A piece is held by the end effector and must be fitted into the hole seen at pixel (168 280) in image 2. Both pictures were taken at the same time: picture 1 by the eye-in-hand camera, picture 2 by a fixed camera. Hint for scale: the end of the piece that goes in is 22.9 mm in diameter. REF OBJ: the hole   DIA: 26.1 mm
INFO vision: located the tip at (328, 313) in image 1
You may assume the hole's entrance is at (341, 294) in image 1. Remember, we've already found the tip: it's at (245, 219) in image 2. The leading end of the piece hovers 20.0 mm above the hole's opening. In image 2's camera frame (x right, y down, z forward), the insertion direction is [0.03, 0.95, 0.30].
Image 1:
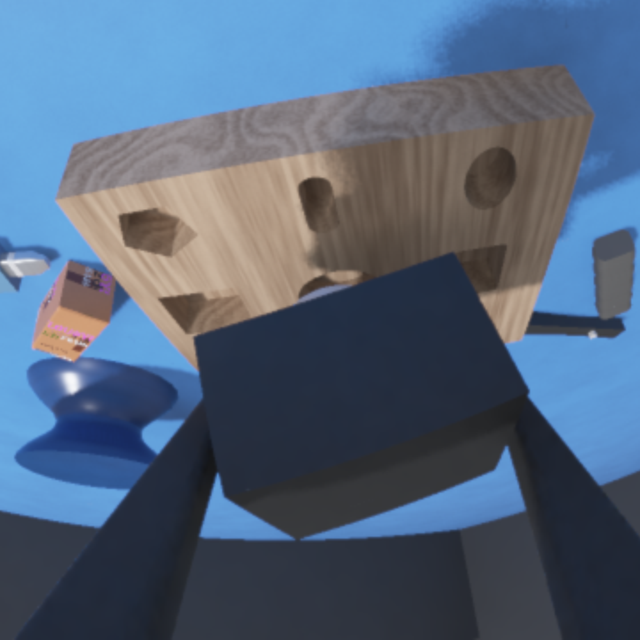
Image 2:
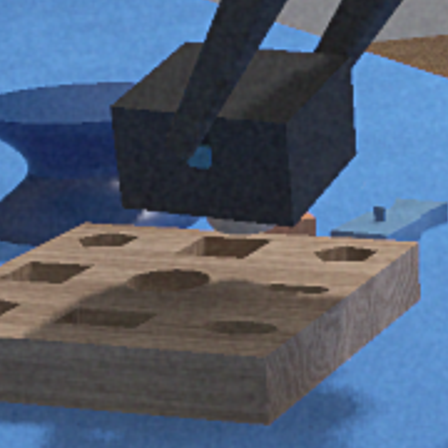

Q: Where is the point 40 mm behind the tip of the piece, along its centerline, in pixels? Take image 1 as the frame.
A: (383, 466)
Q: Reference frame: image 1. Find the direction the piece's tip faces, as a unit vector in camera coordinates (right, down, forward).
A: [-0.32, -0.69, 0.65]
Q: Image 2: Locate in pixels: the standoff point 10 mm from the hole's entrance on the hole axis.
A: (166, 248)
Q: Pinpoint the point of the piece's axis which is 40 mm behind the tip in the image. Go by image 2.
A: (234, 95)
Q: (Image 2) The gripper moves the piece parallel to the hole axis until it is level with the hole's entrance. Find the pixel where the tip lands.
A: (248, 283)
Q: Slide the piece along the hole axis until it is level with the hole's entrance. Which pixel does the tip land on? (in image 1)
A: (321, 246)
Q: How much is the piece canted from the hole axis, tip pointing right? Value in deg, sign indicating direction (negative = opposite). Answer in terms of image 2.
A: 2
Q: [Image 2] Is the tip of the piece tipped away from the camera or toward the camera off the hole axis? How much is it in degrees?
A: away, 12°
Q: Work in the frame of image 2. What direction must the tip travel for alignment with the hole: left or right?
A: left
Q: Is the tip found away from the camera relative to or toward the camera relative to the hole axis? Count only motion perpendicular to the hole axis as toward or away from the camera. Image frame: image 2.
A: toward
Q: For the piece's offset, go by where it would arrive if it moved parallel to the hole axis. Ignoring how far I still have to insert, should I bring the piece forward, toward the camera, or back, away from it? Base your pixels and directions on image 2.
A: I should bring it back.
